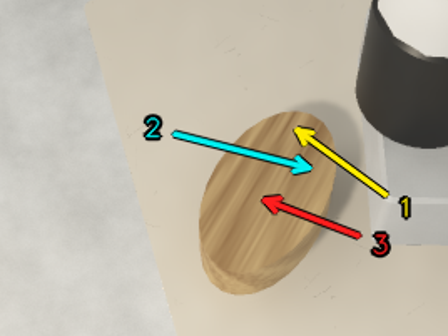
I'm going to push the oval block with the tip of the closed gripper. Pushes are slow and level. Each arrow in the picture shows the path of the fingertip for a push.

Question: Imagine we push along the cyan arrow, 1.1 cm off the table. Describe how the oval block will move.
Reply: It slides, and turns clockwise by about 50° (seen from above).
